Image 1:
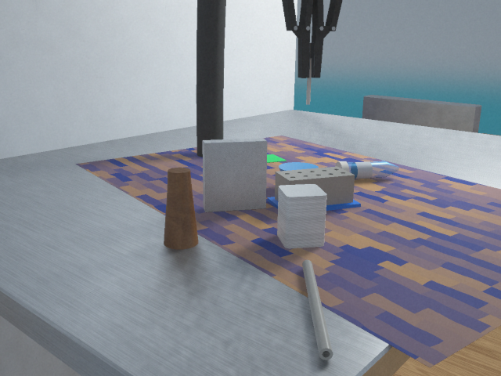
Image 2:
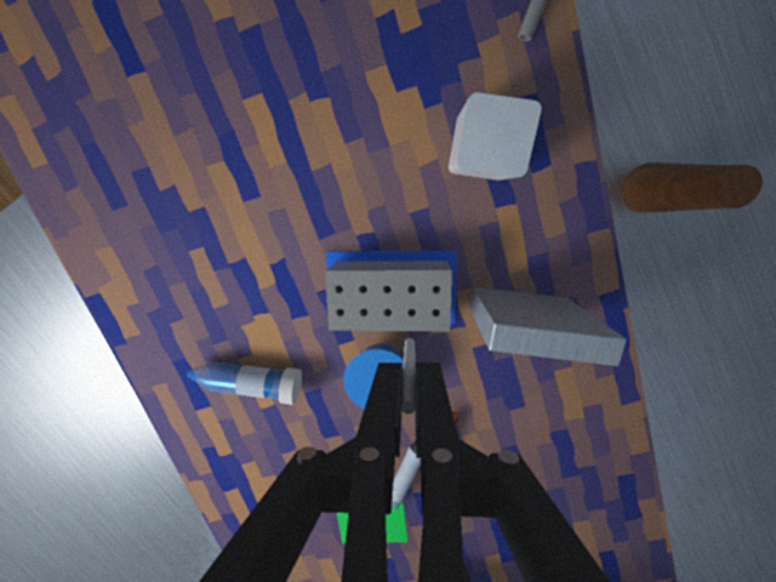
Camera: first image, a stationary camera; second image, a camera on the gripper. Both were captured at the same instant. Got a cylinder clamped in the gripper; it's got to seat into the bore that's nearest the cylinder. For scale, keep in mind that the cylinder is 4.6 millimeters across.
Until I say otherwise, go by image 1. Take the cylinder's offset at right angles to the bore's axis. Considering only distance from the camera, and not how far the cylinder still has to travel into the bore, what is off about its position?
It is too far from the camera

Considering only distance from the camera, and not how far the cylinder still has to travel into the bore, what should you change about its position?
Move it closer to the camera

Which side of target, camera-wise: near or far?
Far.
